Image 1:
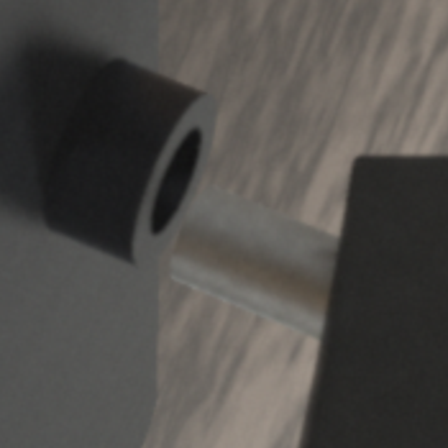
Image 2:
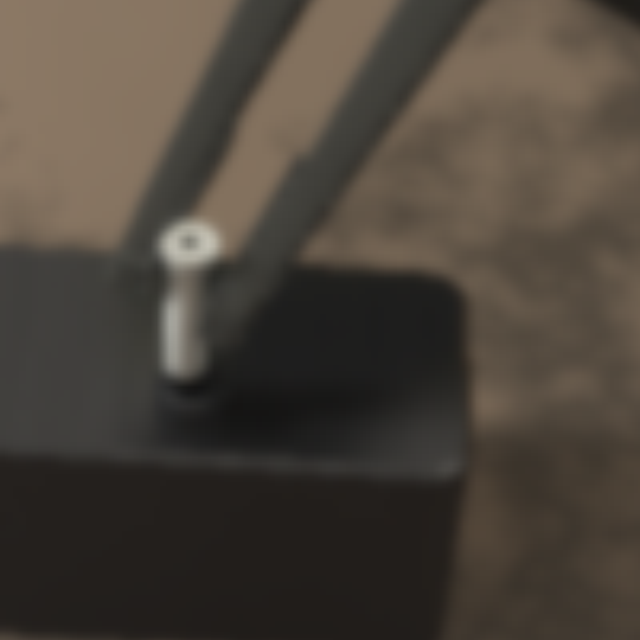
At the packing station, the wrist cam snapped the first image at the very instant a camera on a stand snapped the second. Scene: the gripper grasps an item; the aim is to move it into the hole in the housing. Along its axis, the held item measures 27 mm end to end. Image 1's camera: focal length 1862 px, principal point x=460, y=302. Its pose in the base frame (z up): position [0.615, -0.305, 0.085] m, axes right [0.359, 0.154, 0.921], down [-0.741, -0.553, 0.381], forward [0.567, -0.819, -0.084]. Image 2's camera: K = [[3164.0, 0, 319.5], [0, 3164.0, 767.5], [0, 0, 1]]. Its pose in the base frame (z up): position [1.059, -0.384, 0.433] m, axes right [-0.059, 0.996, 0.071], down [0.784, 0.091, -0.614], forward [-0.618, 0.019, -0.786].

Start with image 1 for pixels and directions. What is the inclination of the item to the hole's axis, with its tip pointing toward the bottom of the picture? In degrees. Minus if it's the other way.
0

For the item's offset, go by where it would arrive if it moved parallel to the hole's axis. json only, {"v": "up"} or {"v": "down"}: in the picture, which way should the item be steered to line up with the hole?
{"v": "up"}

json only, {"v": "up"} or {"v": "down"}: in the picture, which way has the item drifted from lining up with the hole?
{"v": "down"}
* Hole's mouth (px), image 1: x=176, y=181
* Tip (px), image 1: x=192, y=231
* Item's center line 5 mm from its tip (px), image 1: x=264, y=261
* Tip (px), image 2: x=184, y=363
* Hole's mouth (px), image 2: x=190, y=383
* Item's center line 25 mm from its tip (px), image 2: x=190, y=252
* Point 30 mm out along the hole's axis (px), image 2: x=197, y=250
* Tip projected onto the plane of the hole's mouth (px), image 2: x=184, y=373
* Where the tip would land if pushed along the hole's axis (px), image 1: x=159, y=218
